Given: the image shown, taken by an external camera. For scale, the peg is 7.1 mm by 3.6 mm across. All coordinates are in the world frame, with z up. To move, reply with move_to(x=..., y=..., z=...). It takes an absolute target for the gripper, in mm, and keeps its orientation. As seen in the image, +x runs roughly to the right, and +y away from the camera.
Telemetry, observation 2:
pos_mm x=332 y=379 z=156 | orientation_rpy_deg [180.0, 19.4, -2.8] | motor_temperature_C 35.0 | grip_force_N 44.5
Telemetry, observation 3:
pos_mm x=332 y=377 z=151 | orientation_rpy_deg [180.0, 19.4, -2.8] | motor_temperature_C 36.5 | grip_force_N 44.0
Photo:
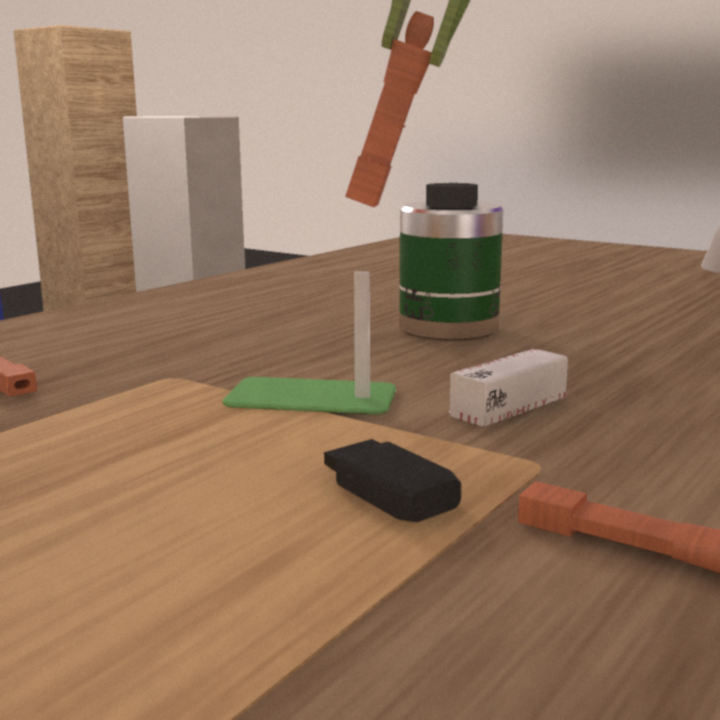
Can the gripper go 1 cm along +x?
move_to(x=342, y=377, z=151)
